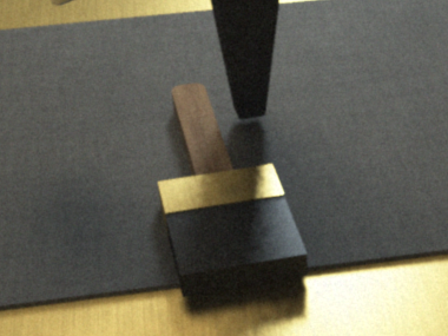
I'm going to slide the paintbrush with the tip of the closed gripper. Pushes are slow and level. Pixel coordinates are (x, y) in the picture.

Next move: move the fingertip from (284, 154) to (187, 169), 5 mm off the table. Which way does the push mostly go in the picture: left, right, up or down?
left

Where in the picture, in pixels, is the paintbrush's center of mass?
(219, 193)

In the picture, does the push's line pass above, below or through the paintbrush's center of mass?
Above it

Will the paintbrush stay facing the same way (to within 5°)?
No.
